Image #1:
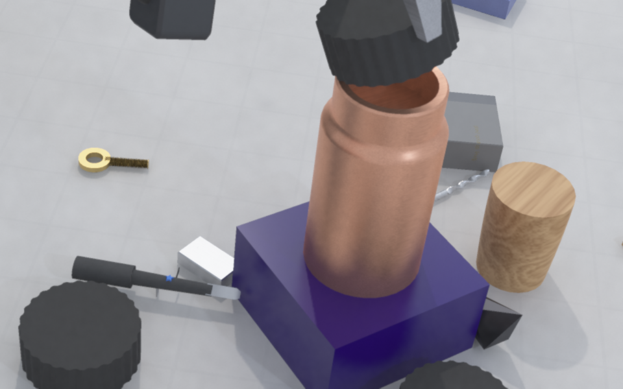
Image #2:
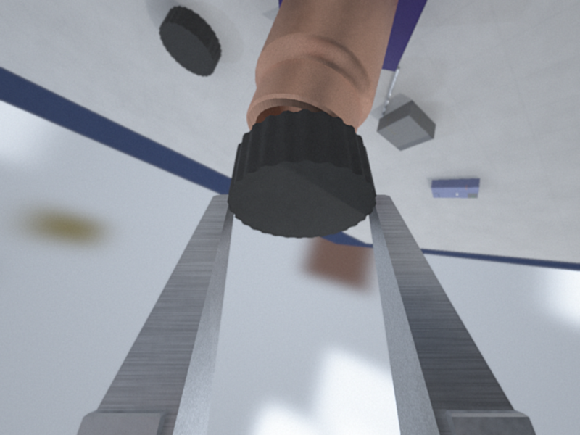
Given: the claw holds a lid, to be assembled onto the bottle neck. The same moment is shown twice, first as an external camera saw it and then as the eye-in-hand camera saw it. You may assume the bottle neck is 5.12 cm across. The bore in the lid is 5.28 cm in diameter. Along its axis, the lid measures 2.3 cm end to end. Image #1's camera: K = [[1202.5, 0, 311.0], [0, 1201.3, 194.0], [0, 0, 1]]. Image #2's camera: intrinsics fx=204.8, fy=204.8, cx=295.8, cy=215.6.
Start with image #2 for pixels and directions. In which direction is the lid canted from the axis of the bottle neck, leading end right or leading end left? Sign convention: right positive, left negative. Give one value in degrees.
-13
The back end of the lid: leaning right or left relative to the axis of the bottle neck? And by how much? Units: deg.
13° right
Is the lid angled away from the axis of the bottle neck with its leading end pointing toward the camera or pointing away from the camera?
away
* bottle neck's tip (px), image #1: (392, 80)
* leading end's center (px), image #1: (393, 50)
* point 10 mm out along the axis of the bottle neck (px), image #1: (395, 61)
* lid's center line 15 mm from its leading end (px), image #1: (385, 21)
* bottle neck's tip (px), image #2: (298, 140)
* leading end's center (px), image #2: (300, 168)
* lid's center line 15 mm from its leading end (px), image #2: (301, 194)
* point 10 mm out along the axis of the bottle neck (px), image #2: (292, 159)
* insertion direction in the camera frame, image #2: [0.28, -0.93, 0.23]
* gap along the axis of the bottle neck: 12 mm
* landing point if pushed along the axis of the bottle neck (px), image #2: (308, 145)
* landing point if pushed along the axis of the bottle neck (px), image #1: (389, 73)
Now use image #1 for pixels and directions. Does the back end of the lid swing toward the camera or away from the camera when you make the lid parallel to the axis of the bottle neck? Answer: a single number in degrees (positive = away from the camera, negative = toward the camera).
-3
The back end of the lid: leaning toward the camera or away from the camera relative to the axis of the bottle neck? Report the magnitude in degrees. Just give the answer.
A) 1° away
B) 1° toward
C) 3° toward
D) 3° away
D
